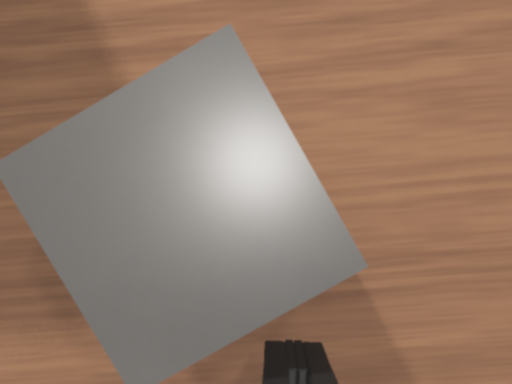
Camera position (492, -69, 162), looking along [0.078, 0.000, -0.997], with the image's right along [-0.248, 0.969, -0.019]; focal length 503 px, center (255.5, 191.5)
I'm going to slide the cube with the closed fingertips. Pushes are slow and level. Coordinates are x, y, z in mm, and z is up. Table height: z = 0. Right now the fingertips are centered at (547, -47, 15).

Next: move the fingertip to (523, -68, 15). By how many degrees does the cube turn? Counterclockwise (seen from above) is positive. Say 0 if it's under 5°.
0
